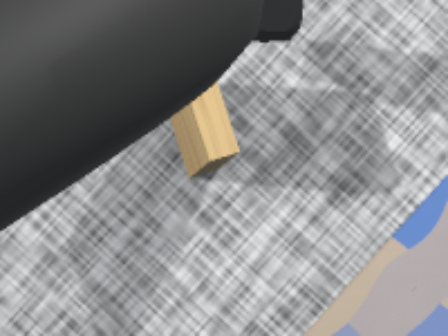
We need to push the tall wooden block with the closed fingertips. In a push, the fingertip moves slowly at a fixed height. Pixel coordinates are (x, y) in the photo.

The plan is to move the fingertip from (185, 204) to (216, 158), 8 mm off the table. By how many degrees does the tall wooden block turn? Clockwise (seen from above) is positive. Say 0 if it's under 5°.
-28
